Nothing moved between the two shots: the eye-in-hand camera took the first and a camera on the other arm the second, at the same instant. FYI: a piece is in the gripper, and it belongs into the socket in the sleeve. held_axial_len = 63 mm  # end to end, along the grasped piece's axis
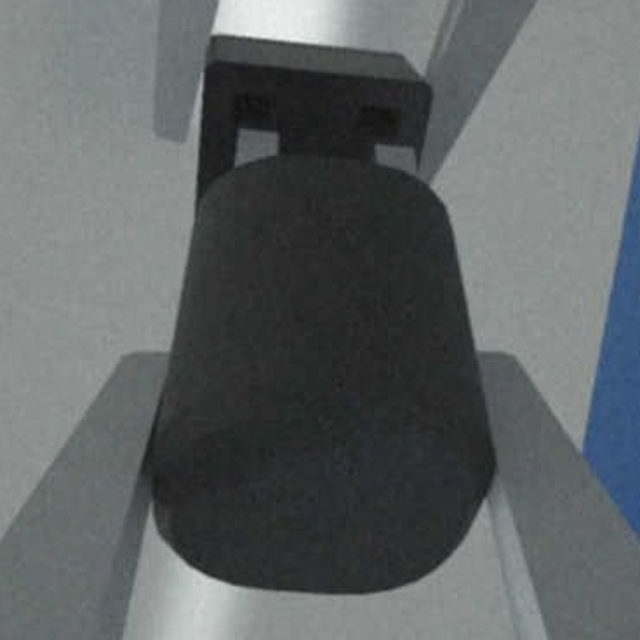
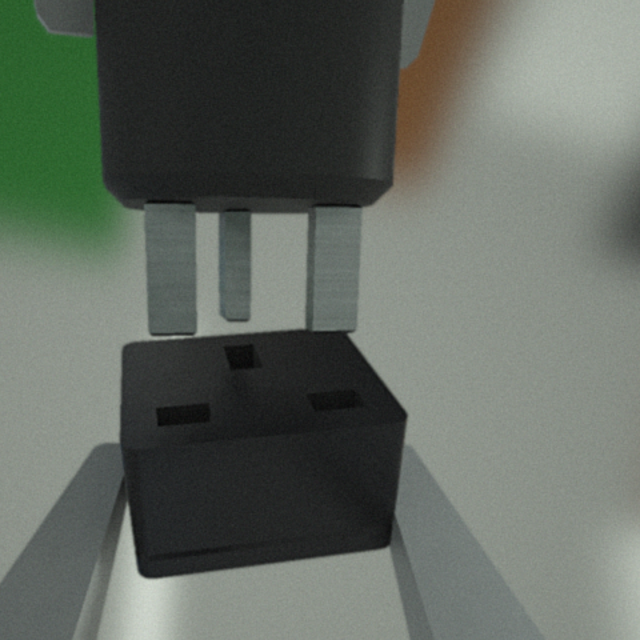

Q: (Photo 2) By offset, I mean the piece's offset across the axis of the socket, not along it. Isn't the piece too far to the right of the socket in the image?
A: No
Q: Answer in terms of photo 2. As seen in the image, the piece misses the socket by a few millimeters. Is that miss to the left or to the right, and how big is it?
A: To the left, 1.1 mm
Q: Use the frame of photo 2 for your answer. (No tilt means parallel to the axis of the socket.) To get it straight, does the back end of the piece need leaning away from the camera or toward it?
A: Toward the camera
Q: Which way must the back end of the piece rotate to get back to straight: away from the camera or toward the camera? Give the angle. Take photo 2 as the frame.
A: Toward the camera, 15.8°
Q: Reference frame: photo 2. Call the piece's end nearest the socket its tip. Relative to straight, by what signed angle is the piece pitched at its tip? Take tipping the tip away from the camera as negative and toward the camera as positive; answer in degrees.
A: +15.8°
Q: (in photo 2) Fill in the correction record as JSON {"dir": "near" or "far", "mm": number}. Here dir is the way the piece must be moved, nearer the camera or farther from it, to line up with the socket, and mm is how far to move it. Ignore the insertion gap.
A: {"dir": "near", "mm": 1.6}
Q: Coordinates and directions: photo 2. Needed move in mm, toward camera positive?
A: 1.6 mm
